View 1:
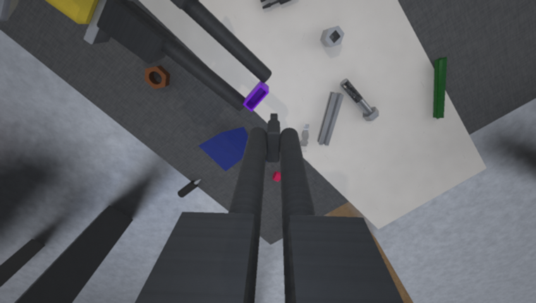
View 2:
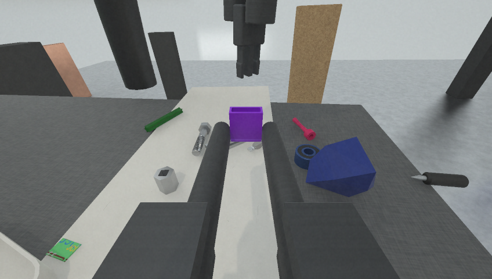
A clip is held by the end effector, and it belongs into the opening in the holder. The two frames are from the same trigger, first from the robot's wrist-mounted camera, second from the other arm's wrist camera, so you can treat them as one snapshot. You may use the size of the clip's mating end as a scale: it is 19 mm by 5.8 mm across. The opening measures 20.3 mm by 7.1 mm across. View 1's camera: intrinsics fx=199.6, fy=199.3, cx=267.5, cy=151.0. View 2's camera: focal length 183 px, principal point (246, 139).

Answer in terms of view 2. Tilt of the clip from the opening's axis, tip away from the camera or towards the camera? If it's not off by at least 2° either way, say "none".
none

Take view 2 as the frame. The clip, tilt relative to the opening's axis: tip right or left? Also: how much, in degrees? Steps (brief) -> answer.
Tip at (247, 75)
30 mm back along its center line: (249, 28)
If it were straight, that would be at (248, 28)
The difference has a component of 1.8 px right
At about 1.54 px/mm, that's 1.8 / 1.54 = 1.2 mm
Its rear end leans asin(1.2 / 30) = 2° that way, so its tip points left
Final answer: 2° left

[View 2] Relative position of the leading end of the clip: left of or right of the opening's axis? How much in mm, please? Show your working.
Tip at (247, 75), opening at (245, 109)
Gap along the axis ≈ 16.9 mm
Pushed straight in, it lands at (247, 97)
Its miss has a component of 1.7 px right
Scale that way ≈ 1.34 px/mm
Offset = 1.7 / 1.34 = 1.3 mm
Final answer: 1.3 mm right

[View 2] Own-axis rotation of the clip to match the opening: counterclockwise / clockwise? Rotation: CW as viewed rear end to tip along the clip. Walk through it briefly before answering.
Across its tip, its midline runs from (239, 77) to (256, 73)
Matched to the opening, that would run from (236, 75) to (259, 76)
So it's rolled about 42° counterclockwise
Final answer: Clockwise

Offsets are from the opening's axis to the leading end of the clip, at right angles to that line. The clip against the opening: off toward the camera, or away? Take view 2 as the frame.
away

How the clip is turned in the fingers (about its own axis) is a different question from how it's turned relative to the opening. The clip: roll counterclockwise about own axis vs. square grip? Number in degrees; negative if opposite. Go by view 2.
0
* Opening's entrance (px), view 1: (255, 98)
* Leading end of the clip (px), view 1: (273, 123)
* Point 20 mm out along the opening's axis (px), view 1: (254, 105)
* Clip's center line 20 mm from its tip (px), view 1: (273, 133)
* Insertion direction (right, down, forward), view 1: [0.00, -0.49, 0.87]
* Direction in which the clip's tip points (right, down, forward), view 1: [0.03, -0.51, 0.86]
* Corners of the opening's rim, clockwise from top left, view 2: (231, 107), (260, 107), (260, 111), (231, 111)
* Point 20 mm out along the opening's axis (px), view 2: (245, 80)
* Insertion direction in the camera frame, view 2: [0.00, 0.82, 0.58]
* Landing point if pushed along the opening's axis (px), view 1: (273, 116)

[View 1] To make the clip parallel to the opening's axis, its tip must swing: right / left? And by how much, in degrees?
2° left
